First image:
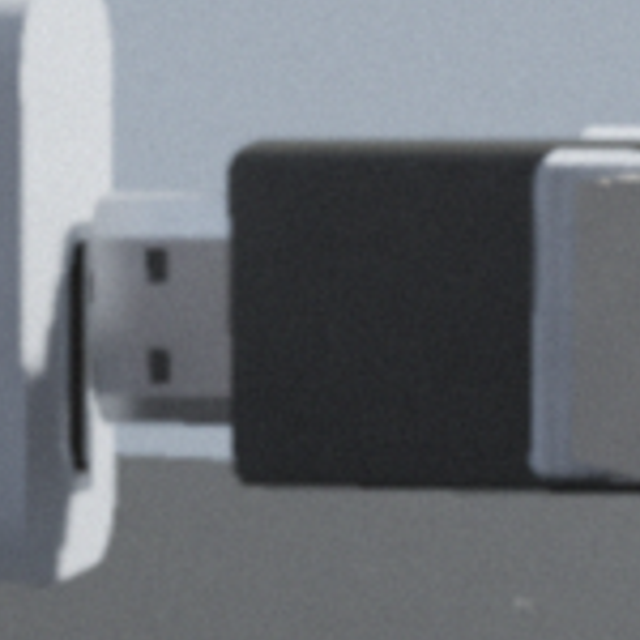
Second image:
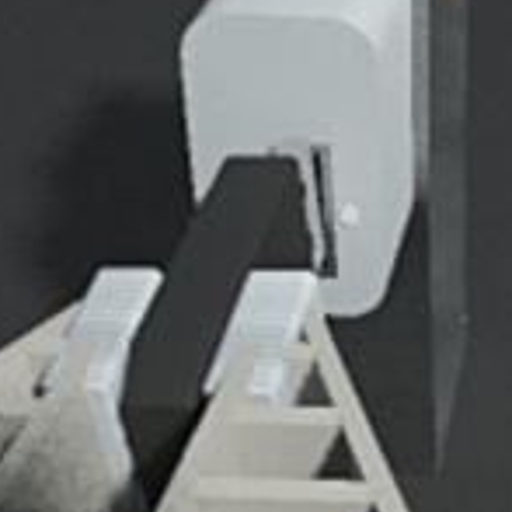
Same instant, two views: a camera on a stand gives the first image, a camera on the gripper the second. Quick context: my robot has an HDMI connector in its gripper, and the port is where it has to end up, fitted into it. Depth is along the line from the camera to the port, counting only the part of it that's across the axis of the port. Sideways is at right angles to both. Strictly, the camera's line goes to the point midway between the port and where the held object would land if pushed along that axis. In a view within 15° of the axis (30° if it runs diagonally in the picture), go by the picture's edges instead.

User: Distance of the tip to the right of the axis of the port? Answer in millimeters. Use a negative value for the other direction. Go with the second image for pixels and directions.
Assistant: -1.2

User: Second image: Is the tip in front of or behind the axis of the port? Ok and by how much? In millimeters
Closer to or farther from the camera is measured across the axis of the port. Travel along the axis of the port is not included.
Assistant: In front, 2.8 mm

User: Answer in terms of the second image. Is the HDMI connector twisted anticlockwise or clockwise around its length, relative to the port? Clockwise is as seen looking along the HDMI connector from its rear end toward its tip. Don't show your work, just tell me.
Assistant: Anticlockwise

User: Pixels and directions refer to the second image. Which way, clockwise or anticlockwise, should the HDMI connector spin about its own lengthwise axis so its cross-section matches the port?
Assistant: Clockwise
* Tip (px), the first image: [99, 310]
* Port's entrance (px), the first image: [76, 359]
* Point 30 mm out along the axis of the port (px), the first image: [562, 365]
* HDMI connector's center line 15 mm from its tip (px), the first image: [339, 313]
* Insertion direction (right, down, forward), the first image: [-0.96, -0.03, 0.29]
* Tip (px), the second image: [296, 194]
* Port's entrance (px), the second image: [301, 211]
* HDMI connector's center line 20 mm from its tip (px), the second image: [248, 307]
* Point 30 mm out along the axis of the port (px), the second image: [228, 390]
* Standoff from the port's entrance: 1.5 mm
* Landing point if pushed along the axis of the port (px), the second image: [299, 187]
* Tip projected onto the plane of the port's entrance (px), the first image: [76, 310]
